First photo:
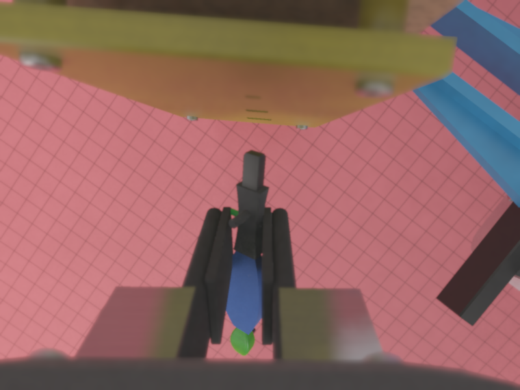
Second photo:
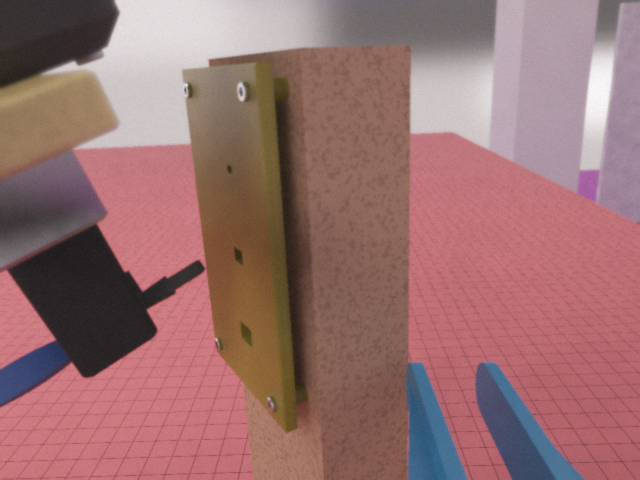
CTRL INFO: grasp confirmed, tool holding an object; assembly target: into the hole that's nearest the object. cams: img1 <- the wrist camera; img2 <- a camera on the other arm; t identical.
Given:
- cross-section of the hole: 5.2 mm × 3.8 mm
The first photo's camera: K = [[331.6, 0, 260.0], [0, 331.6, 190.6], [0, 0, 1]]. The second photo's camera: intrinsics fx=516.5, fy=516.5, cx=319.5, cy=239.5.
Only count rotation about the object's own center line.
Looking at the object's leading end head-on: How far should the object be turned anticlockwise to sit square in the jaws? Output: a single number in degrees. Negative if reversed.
31.7

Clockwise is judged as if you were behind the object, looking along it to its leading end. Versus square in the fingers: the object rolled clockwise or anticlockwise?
Anticlockwise

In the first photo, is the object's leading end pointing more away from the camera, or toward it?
Toward

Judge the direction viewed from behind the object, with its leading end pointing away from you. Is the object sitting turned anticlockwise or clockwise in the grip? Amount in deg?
Anticlockwise, 31.7 degrees

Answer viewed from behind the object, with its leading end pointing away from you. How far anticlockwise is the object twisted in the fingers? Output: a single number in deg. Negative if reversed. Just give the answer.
31.7
